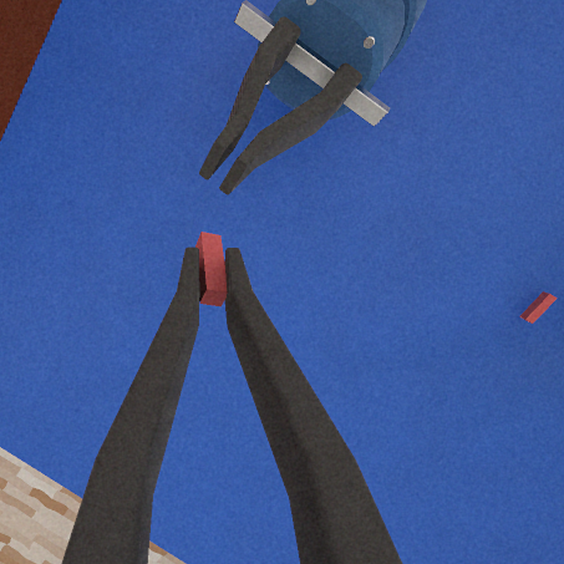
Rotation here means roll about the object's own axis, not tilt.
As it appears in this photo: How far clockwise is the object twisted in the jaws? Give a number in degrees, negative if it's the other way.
16
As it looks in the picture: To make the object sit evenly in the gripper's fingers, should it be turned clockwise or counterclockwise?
counterclockwise
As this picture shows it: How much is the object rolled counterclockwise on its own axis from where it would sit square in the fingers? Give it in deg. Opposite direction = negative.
-16
